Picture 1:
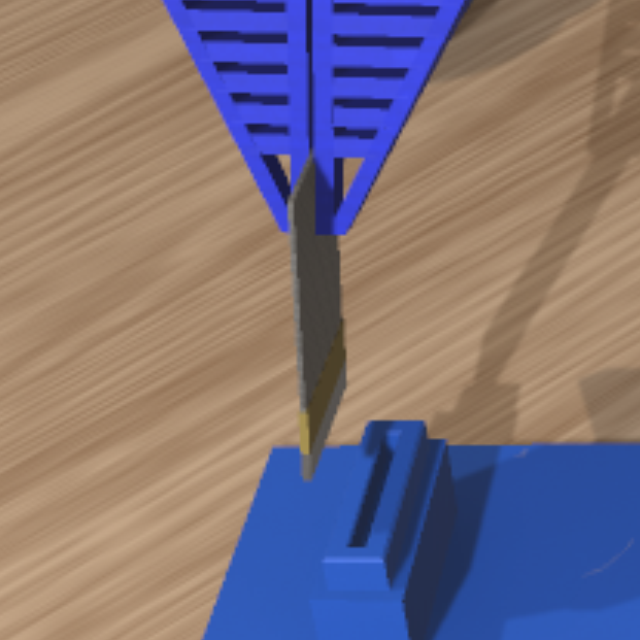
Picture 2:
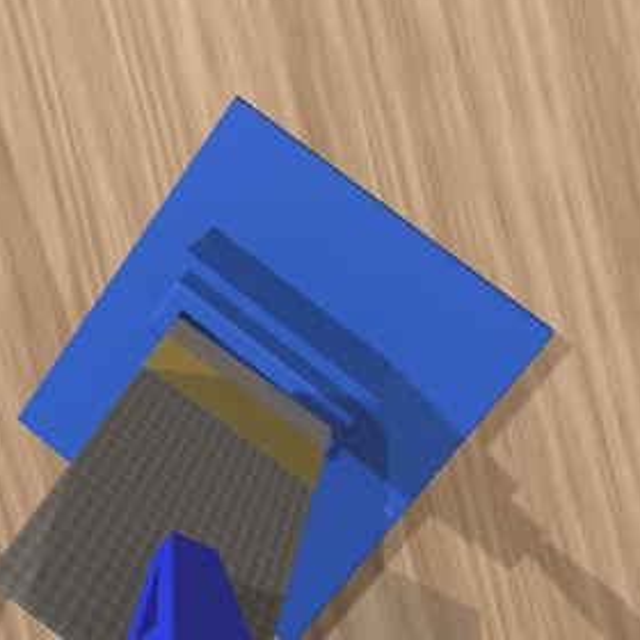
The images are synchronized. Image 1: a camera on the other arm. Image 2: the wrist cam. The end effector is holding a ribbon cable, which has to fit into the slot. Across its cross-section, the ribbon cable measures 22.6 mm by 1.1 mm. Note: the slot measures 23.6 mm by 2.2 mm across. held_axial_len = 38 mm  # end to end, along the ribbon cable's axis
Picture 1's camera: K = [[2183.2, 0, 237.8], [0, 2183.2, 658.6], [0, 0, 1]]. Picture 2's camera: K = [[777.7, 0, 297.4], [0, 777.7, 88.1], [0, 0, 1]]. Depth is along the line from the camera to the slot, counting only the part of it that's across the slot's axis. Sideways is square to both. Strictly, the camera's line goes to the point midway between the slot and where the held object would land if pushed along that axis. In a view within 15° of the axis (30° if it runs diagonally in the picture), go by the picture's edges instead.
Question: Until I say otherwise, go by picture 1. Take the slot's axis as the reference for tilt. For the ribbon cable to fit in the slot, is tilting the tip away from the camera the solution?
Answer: Yes
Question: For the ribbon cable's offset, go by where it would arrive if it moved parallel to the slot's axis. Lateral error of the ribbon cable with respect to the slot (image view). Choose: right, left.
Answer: Left
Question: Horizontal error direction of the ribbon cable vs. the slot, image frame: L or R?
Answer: L
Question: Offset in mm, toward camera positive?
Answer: -1.7 mm
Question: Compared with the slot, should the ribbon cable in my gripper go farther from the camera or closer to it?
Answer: It should go closer to the camera.
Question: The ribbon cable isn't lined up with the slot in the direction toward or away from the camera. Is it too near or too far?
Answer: Too far
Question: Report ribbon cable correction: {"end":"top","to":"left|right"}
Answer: {"end":"top","to":"left"}
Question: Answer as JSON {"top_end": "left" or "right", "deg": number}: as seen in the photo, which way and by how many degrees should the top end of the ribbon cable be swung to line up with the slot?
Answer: {"top_end": "left", "deg": 7}
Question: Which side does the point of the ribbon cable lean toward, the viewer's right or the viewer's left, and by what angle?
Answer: The viewer's left, 7°
